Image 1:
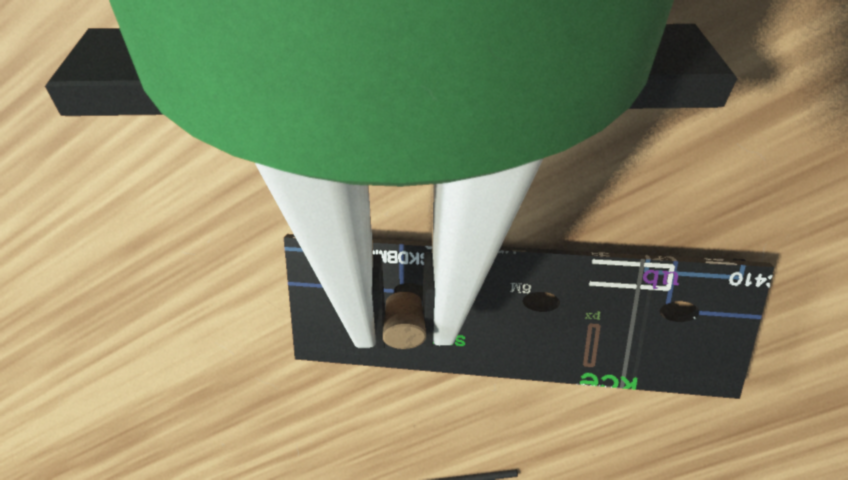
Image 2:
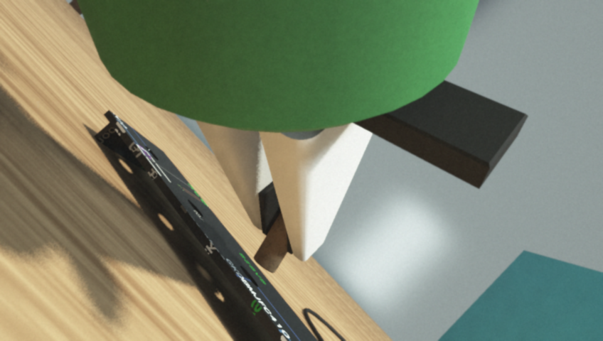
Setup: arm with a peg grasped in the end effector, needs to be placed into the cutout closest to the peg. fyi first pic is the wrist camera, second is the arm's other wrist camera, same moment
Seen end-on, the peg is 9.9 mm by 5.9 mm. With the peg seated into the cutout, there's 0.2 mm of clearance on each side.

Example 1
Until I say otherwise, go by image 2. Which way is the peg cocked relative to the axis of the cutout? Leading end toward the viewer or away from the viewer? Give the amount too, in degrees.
9° away
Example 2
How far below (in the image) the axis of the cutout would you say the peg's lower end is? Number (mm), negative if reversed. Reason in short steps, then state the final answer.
Leading end at [263, 265], cutout at [249, 276]
Gap along the axis ≈ 6.3 mm
Pushed straight in, it lands at [250, 278]
Its miss has a component of 2.2 px toward the bottom of the picture
Scale that way ≈ 2.85 px/mm
Offset = 2.2 / 2.85 = 0.8 mm
Answer: 0.8
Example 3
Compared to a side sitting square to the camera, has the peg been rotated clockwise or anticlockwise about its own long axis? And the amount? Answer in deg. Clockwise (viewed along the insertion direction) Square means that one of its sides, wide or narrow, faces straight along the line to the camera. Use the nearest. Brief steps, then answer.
Across its leading end, its midline runs from [254, 258] to [272, 272]
Square to the camera, that would run from [252, 259] to [274, 272]
So it's rolled about 23° clockwise
Answer: 23° clockwise
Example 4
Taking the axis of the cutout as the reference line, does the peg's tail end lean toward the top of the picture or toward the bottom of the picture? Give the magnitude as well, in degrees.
14° up
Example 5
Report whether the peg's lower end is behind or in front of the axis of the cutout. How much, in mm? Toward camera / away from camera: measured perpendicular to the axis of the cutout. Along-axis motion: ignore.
0.7 mm in front
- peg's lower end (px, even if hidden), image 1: [403, 301]
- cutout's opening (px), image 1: [410, 292]
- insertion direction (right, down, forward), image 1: [0.14, -0.37, 0.92]
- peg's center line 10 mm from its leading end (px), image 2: [278, 241]
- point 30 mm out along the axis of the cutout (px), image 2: [310, 217]
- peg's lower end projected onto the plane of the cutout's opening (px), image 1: [407, 291]
